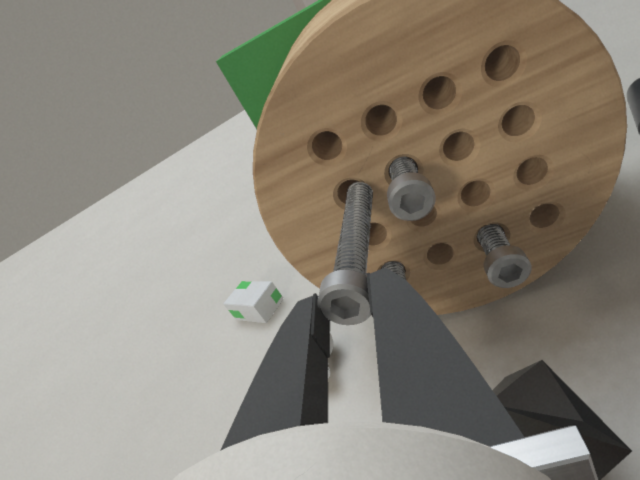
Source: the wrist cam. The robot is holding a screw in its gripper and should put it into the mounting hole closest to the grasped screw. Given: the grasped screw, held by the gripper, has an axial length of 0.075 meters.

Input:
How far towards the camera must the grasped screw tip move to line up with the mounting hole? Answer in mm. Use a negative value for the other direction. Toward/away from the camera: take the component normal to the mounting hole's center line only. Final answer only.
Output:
-1.5
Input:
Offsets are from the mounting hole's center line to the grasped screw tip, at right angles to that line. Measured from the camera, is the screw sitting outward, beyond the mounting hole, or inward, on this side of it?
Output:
Inward
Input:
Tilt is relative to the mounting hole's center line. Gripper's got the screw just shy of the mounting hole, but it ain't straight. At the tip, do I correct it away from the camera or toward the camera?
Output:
Away
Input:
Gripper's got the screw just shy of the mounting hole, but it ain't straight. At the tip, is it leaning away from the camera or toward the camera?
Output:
Toward
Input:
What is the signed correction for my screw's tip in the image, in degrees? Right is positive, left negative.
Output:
-6.2°
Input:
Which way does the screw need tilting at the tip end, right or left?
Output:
Left
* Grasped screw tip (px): (360, 192)
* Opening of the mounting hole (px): (351, 194)
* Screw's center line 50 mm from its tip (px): (351, 259)
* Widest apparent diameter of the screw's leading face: 25 px
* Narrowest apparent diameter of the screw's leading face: 22 px
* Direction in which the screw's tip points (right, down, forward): [0.14, -0.58, 0.80]
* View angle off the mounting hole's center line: 27.6°
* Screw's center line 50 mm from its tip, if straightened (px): (365, 255)
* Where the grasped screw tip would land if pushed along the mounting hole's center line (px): (360, 190)
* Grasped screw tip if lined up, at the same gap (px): (351, 196)
